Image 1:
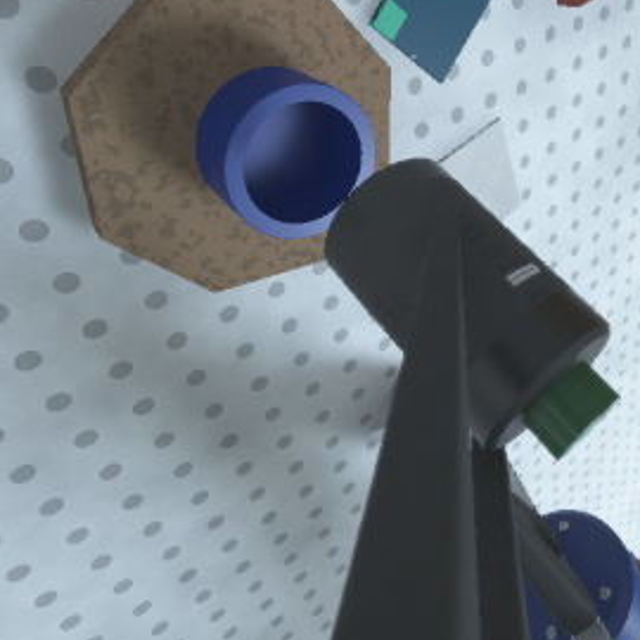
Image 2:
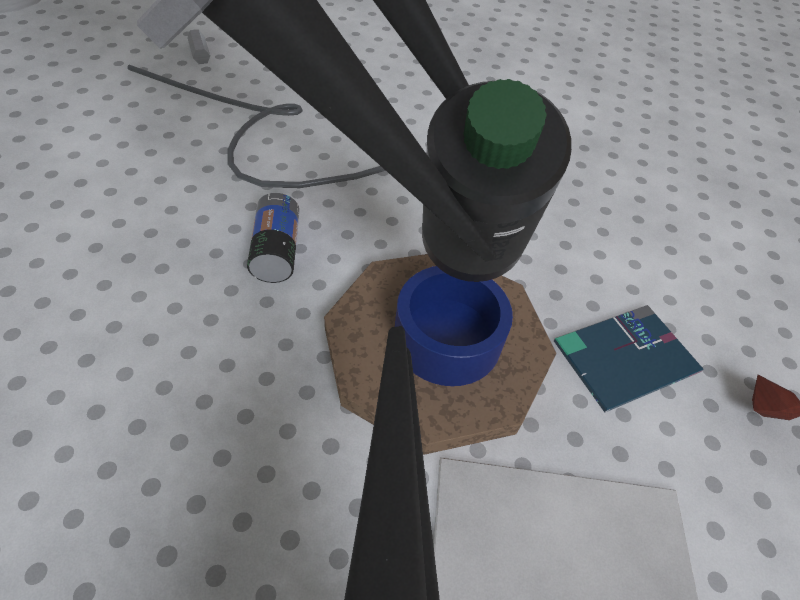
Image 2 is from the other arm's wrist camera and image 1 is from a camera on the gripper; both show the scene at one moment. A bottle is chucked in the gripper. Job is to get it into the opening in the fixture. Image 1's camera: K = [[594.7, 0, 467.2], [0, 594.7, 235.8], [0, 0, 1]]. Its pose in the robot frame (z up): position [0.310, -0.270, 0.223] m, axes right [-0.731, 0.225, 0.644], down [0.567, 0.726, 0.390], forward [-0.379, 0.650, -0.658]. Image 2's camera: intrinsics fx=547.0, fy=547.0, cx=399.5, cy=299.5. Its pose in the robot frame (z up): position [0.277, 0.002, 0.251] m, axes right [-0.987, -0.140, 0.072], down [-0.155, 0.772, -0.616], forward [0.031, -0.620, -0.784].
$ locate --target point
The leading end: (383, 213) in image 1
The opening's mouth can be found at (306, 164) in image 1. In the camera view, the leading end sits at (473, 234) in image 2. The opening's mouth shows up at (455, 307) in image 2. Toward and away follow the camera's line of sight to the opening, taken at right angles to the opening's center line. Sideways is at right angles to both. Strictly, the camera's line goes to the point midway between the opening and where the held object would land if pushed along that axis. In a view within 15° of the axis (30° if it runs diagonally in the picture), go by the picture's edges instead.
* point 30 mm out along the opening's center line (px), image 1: (350, 194)
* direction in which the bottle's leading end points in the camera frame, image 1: [-0.66, -0.64, 0.39]
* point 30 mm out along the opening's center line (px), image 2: (465, 267)
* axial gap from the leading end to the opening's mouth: 49.6 mm
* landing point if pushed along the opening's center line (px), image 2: (455, 306)
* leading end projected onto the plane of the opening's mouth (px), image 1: (305, 162)
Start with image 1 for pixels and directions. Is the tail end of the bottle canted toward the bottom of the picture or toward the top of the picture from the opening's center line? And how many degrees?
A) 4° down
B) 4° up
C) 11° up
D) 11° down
D
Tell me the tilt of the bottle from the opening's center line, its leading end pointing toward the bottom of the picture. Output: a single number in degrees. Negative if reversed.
-11
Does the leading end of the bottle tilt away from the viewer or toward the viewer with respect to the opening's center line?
toward
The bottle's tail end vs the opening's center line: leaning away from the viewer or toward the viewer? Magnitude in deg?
18° away
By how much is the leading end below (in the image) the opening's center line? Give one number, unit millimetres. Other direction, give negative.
-0.6
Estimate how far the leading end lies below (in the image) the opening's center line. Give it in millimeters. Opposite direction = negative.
-0.6
